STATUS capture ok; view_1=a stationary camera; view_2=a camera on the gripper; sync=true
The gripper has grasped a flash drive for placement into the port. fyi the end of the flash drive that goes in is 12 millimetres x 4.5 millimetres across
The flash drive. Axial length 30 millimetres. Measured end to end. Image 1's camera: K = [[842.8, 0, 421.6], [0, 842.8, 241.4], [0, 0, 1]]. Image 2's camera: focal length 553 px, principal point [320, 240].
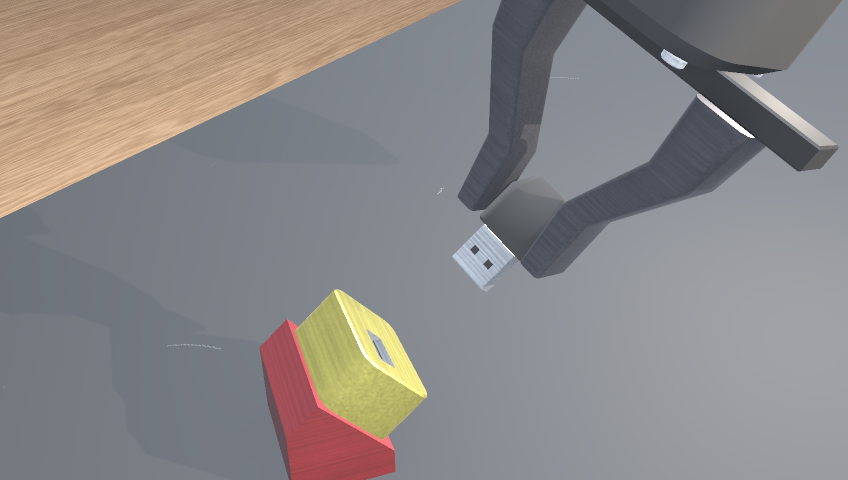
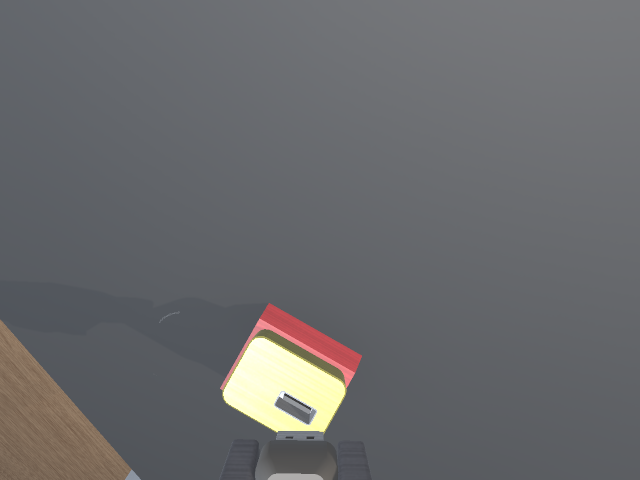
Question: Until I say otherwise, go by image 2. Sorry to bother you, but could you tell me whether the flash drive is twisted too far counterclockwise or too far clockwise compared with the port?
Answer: Counterclockwise
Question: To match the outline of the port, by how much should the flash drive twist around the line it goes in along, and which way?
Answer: Clockwise, 29°.
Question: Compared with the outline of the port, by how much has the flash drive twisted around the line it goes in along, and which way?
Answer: Anticlockwise, 29°.
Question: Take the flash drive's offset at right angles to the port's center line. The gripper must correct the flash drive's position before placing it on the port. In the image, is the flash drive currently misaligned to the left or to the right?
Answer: To the right
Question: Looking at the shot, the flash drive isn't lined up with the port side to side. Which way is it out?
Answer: Right
